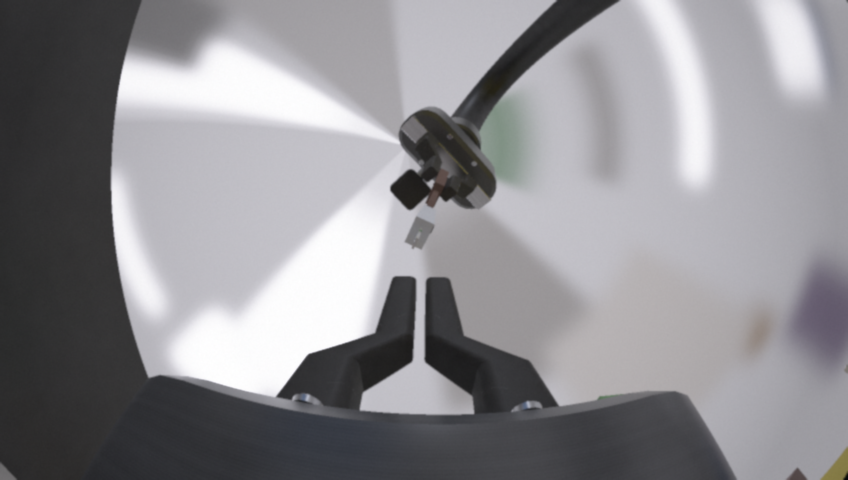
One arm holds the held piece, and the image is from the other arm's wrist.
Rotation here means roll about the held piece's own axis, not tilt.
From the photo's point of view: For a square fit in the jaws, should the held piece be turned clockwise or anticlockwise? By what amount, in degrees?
23° clockwise
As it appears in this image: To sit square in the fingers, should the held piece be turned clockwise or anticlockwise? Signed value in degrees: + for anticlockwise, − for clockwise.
-23
